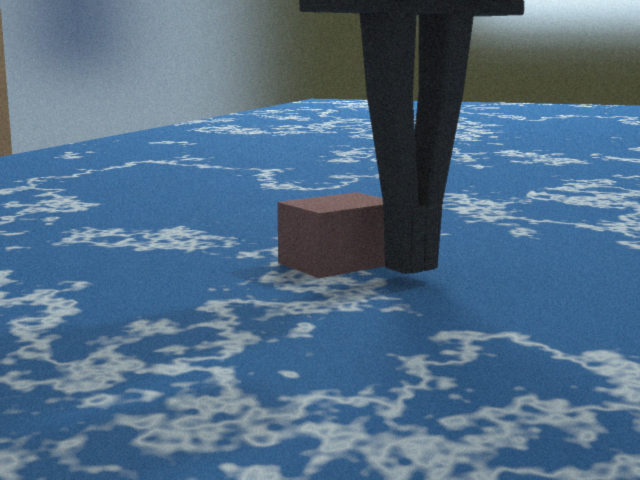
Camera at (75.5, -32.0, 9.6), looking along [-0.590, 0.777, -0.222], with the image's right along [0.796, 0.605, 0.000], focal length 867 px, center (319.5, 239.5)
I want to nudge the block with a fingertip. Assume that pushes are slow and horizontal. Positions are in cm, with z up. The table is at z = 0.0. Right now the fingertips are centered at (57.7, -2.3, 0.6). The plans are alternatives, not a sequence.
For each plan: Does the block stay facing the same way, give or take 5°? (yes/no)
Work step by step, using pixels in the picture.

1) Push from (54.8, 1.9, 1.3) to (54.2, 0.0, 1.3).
Center of mass: (339, 232)
Path: (406, 224) to (371, 229)
Looking along the push, its line passes 0.1 cm left of the center of mass.
That leaves almost no lever to turn it.
Answer: yes

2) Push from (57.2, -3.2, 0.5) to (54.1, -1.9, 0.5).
Center of mass: (339, 232)
Path: (391, 271) to (346, 254)
The line of the push goes through the center of mass.
That leaves almost no lever to turn it.
Answer: yes

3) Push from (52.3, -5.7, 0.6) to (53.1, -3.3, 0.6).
Center of mass: (339, 232)
Path: (258, 262) to (308, 254)
The line of the push goes through the center of mass.
That leaves almost no lever to turn it.
Answer: yes

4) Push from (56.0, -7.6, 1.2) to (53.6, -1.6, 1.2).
Center of mass: (339, 232)
Path: (298, 273) to (341, 236)
Looking along the push, its line passes 0.1 cm right of the center of mass.
The fingertip meets that side 33° from head-on, so it slides along it, and the force ends up left of the center of mass.
That turns it clockwise.
Answer: no

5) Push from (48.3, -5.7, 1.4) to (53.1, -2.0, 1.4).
Center of mass: (339, 232)
Path: (189, 231) to (326, 231)
The line of the push goes through the center of mass.
That leaves almost no lever to turn it.
Answer: yes

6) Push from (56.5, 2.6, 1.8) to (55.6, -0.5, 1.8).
Center of mass: (339, 232)
Path: (447, 217) to (393, 225)
Looking along the push, its line passes 1.5 cm left of the center of mass.
Pushing on the left turns it clockwise.
Answer: no

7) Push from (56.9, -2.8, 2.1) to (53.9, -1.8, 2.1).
Center of mass: (339, 232)
Path: (390, 229) to (344, 217)
The line of the push goes through the center of mass.
That leaves almost no lever to turn it.
Answer: yes

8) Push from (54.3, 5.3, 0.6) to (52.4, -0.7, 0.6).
Center of mass: (339, 232)
Path: (433, 226) to (331, 242)
Looking along the push, its line passes 1.4 cm right of the center of mass.
Pushing on the right turns it counterclockwise.
Answer: no
